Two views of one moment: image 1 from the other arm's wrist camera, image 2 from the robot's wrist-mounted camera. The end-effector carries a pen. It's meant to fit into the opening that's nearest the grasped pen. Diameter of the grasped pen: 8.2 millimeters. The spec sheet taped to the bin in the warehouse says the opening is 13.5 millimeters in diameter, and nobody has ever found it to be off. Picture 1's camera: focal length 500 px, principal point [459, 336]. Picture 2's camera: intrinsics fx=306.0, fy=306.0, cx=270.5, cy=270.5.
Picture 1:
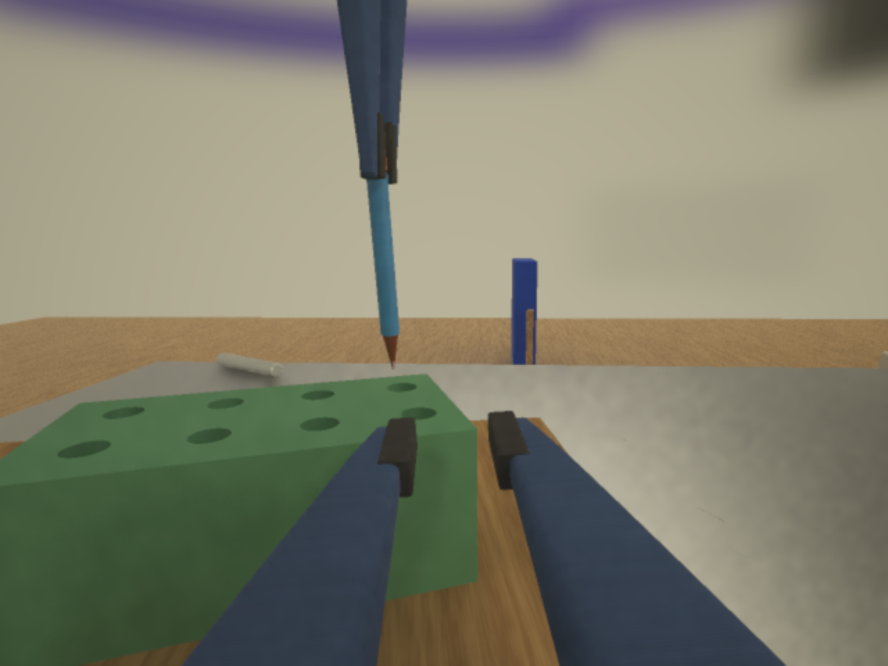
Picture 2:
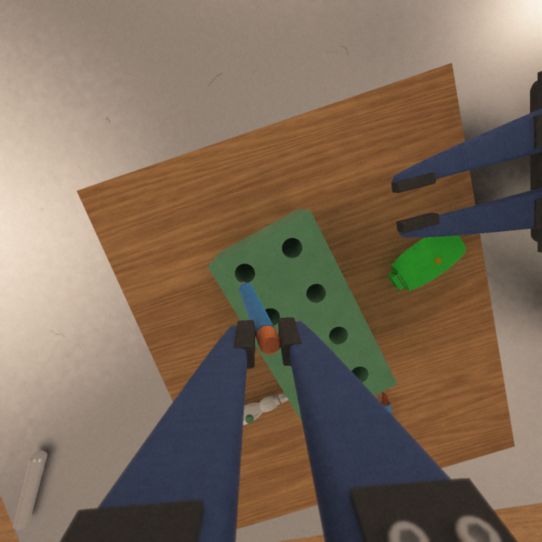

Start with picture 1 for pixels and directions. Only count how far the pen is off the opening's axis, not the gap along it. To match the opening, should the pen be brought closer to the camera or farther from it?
Closer

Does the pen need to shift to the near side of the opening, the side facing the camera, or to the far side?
near

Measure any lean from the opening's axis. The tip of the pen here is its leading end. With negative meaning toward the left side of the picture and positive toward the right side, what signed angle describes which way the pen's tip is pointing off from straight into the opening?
+2.6°

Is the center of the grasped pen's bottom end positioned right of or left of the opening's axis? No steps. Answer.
left

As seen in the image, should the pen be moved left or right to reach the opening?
Right

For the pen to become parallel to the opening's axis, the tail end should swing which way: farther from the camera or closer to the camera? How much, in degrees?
8.7° farther

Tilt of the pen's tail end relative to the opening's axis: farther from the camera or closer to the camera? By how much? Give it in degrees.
8.7° closer
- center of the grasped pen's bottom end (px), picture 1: [393, 369]
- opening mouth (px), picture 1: [401, 387]
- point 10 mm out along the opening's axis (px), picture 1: [400, 365]
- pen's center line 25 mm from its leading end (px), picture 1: [388, 314]
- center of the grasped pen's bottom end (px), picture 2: [242, 282]
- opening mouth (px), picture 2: [244, 273]
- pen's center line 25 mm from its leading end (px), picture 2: [247, 293]
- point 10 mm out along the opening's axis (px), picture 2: [244, 277]
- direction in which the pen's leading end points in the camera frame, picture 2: [-0.20, -0.21, 0.96]
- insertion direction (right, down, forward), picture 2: [-0.04, -0.22, 0.97]
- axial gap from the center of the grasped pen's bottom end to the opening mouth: 8 mm
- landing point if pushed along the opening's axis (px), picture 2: [243, 279]
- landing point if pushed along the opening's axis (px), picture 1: [393, 386]
